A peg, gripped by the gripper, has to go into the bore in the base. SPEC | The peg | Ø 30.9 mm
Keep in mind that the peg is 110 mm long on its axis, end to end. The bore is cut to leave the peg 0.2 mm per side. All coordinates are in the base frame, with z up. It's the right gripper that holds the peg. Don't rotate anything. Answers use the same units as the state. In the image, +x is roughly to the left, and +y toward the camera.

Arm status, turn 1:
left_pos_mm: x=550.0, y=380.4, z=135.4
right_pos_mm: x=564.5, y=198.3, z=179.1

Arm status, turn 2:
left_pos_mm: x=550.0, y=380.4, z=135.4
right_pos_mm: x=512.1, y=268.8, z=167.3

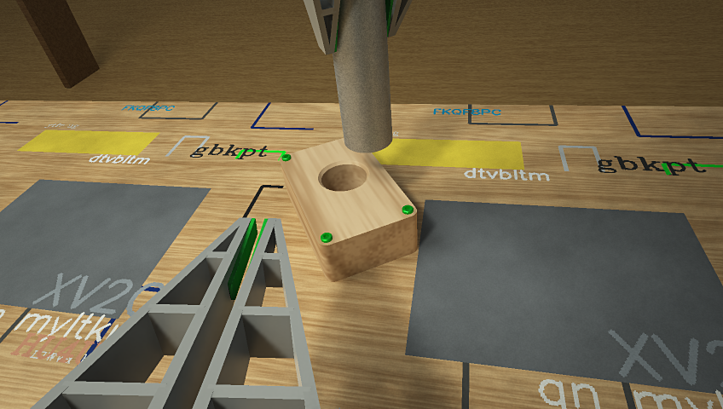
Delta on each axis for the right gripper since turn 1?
x=-52.4, y=70.5, z=-11.8
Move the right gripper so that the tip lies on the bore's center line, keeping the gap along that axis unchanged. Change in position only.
x=18.9, y=1.0, z=0.0
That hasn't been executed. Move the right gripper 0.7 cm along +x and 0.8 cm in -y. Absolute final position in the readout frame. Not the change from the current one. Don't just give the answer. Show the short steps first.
Now at x=512.1, y=268.8, z=167.3
Move by x=7.0, y=-8.0, z=0.0
x: 512.1 + 7.0 = 519.1
y: 268.8 - 8.0 = 260.8
z: 167.3 + 0.0 = 167.3
So: x=519.1, y=260.8, z=167.3
